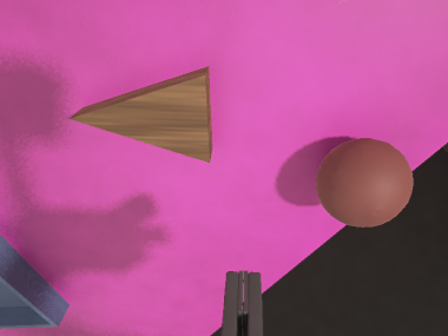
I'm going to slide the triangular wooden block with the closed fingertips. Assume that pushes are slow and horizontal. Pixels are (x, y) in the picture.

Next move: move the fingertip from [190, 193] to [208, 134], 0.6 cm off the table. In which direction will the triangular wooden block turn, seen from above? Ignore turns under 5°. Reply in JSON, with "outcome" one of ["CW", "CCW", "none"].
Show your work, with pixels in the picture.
In the picture, it goes mostly up.
The center of mass is at [164, 115].
The push's line passes right of the center of mass.
Pushing up, right of the center of mass, turns it counterclockwise.
Answer: {"outcome": "CCW"}
